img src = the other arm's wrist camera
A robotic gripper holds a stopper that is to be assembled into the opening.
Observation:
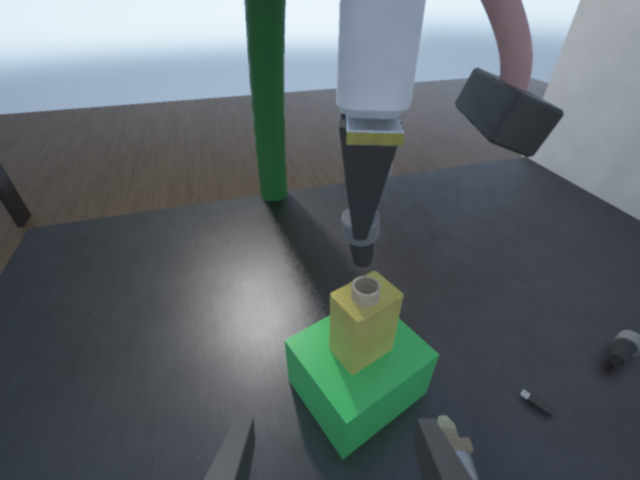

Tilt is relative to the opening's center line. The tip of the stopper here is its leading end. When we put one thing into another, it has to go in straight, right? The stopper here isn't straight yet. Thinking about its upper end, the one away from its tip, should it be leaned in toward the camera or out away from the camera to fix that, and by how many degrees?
Out away from the camera, 12 degrees.
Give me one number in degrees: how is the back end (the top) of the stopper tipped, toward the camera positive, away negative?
+12°
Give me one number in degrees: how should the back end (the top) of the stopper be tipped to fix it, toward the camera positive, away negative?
-12°
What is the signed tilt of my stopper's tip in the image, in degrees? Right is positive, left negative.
5°
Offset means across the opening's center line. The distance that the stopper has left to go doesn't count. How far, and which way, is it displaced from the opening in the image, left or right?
5 mm left
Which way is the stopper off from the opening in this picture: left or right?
left
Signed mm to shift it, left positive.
-5 mm
